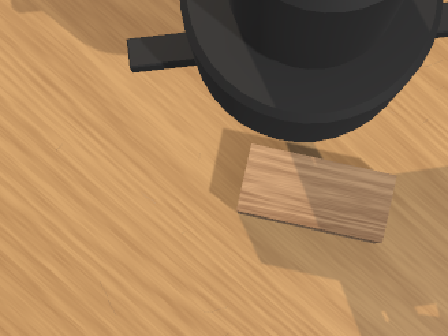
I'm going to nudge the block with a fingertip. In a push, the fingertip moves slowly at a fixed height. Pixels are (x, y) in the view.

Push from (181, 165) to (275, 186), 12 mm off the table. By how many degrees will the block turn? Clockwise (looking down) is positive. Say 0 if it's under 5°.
0
